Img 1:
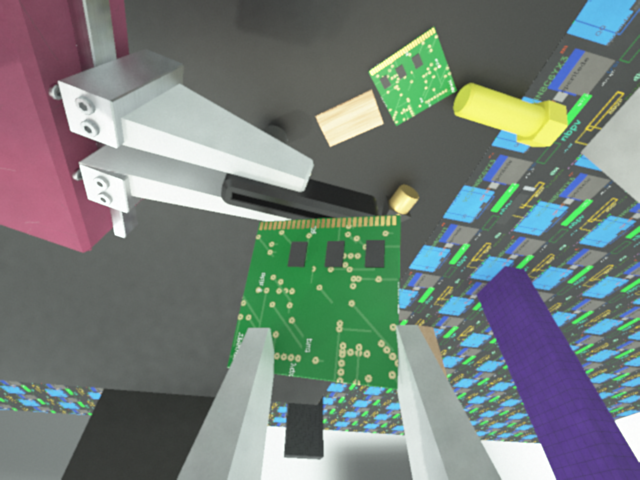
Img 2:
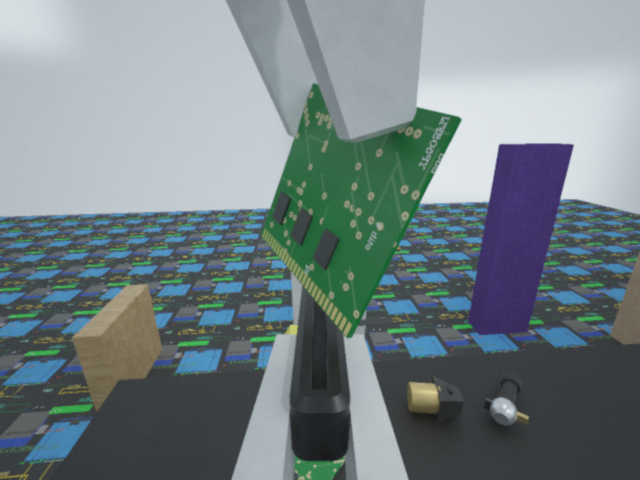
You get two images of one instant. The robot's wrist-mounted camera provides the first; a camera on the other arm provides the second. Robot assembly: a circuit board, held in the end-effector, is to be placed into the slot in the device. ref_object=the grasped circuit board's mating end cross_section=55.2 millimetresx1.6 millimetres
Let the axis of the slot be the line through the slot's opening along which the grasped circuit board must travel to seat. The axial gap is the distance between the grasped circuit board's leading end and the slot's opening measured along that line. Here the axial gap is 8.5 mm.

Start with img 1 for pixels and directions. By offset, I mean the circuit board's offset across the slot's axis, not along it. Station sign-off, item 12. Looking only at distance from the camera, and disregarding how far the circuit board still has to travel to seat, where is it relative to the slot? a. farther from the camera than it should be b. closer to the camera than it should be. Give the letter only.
b
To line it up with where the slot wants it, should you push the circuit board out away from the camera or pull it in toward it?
Push out
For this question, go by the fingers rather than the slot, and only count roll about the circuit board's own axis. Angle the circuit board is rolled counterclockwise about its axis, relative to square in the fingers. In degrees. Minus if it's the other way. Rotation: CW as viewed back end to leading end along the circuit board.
15
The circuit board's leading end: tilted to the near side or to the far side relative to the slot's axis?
Near side
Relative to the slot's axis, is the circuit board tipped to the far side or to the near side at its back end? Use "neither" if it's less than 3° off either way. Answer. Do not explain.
Far side
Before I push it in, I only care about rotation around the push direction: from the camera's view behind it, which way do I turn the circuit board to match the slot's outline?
Clockwise
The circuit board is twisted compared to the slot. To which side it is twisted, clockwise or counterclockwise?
Counterclockwise
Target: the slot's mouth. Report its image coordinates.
x=302, y=213
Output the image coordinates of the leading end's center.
x=325, y=219
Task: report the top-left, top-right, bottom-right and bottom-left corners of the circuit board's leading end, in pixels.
x=261, y=221, x=398, y=214, x=398, y=217, x=263, y=222
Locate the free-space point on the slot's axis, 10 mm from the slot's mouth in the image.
x=301, y=230
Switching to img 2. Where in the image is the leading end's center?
x=297, y=277
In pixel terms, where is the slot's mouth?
x=319, y=314
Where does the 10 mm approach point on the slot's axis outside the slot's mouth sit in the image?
x=319, y=284
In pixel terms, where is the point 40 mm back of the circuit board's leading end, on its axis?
x=346, y=154
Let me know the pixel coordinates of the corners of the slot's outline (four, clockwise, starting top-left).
x=315, y=272, x=324, y=272, x=327, y=388, x=311, y=388
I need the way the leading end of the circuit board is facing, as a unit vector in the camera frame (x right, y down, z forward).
[-0.36, 0.88, 0.32]
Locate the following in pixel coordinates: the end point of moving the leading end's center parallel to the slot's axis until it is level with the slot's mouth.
x=297, y=301
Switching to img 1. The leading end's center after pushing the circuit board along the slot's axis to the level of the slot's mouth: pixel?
x=325, y=204
